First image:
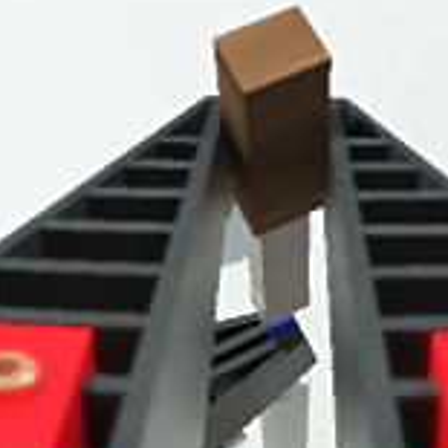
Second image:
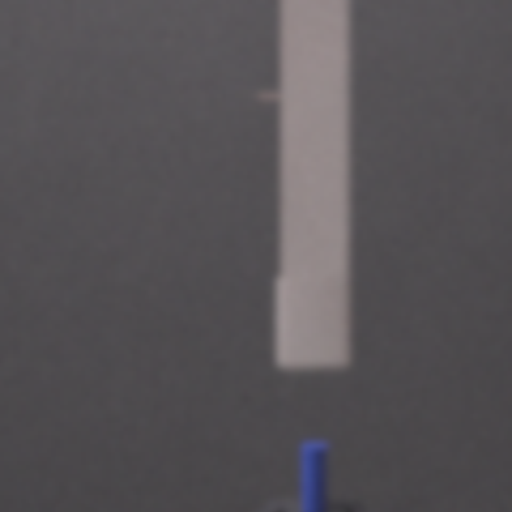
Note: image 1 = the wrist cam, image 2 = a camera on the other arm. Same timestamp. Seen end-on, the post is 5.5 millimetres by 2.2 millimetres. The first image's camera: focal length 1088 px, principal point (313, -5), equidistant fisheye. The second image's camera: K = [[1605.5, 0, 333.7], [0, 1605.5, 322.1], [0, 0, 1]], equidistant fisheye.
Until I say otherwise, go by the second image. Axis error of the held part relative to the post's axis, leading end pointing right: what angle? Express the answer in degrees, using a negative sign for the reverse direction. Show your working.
Leading end at (315, 365)
30 mm back along its center line: (315, 59)
If it were straight, that would be at (315, 59)
The difference has a component of 0.0 px left
At about 10.2 px/mm, that's 0.0 / 10.2 = 0.0 mm
Its tail end leans asin(0.0 / 30) = 0° that way
Final answer: 0

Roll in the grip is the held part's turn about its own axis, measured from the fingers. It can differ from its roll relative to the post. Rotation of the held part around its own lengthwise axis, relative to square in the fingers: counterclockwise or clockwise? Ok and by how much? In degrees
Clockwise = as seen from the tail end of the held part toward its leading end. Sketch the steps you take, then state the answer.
Across its leading end, its midline runs from (281, 365) to (349, 365)
Square in the fingers, that would run from (285, 364) to (345, 366)
So it's rolled about 27° counterclockwise
Final answer: 27° counterclockwise

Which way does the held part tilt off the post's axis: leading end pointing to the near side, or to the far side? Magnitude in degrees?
0°

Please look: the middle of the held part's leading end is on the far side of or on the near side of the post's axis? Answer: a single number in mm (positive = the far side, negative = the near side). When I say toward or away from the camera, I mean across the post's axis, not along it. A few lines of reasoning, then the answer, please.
The second image: leading end at (315, 365), post at (315, 445)
The first image: leading end at (280, 302), post at (280, 317)
Let g be the gap along the axis, d the offset away from the second image's camera, and s the offset to the right in the second image
s ≈ 0.0 mm
In the second image it looks 7.8 mm out along the axis: 0.99 g + 0.1 d = 7.8
In the first image it looks 0.0 mm across the axis (right is positive): 0.9 d + 0.43 s = 0.0
Solving: g = 7.9 mm, d = 0.0 mm
Final answer: 0.0
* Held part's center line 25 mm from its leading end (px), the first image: (278, 246)
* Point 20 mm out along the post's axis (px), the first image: (279, 276)
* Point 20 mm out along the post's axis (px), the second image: (315, 241)
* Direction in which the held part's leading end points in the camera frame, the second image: [0.00, 1.00, 0.03]
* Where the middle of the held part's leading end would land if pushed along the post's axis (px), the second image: (315, 445)
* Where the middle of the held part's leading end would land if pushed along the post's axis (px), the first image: (280, 317)
